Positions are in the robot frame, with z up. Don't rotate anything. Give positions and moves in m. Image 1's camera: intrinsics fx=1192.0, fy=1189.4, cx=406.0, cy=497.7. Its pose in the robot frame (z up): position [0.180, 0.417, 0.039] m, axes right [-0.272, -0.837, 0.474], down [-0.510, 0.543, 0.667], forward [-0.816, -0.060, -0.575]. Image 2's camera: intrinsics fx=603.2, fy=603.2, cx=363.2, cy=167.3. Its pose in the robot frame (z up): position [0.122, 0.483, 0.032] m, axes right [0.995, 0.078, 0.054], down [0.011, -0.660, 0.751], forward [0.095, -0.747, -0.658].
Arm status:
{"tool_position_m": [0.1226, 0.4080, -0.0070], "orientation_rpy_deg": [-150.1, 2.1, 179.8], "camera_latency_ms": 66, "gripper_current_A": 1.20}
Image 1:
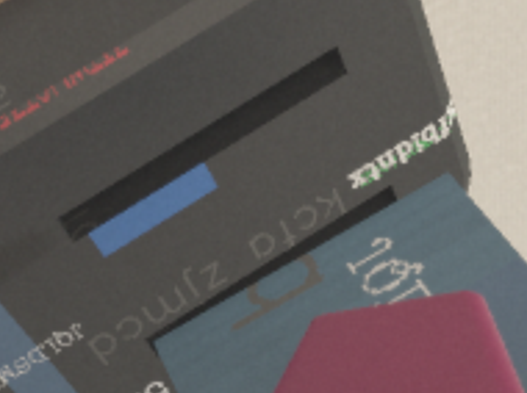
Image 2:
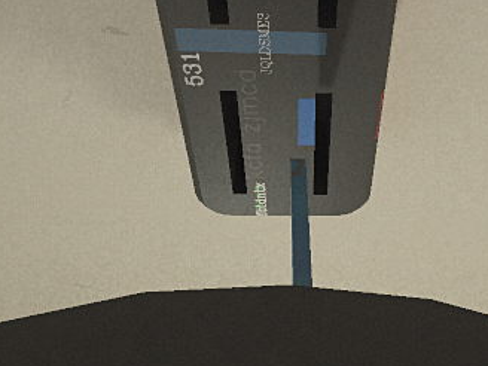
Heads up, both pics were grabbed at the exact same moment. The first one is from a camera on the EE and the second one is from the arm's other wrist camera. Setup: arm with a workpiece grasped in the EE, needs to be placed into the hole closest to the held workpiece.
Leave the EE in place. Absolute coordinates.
[0.1226, 0.4080, -0.0070]
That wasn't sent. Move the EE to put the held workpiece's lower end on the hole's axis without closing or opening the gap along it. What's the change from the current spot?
[0.0037, 0.0010, 0.0000]
